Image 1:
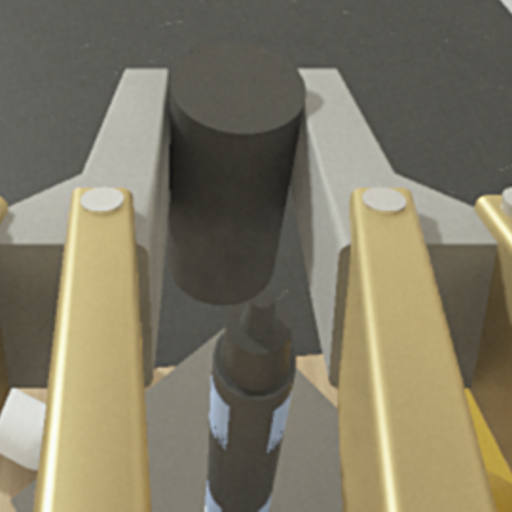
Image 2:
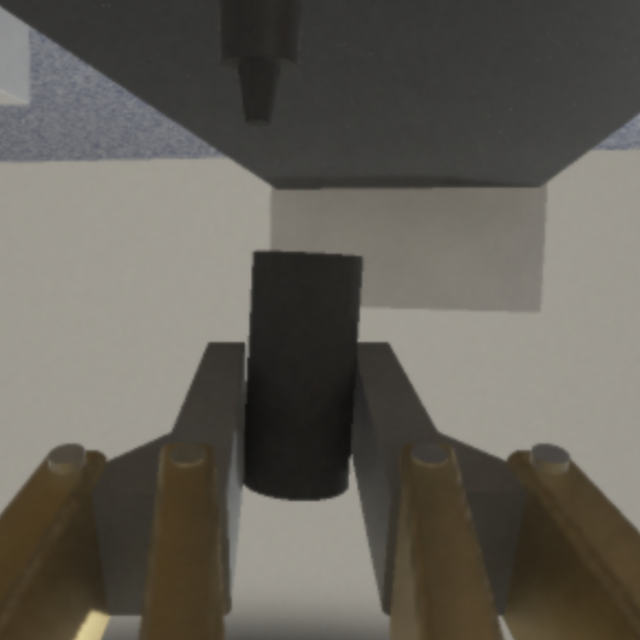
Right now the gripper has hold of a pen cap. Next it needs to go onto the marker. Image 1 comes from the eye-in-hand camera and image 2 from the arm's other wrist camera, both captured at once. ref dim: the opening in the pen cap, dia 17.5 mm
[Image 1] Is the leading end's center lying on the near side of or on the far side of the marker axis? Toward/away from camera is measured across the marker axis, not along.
Near side
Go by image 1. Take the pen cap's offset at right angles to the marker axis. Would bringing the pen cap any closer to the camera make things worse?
Yes
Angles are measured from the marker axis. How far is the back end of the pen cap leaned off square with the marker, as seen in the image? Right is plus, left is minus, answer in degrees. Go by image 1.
2°
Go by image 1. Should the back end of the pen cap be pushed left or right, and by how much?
Left, 2°
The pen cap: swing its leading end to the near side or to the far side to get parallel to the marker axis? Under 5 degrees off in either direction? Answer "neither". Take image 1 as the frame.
neither
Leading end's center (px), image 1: (220, 258)
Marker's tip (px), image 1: (261, 297)
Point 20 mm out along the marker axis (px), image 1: (268, 239)
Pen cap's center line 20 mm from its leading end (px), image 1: (228, 184)
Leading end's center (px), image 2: (307, 253)
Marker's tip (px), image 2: (258, 123)
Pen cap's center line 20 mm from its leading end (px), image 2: (301, 364)
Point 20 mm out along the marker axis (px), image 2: (256, 232)
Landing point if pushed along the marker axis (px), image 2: (311, 114)
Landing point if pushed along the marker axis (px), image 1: (217, 328)
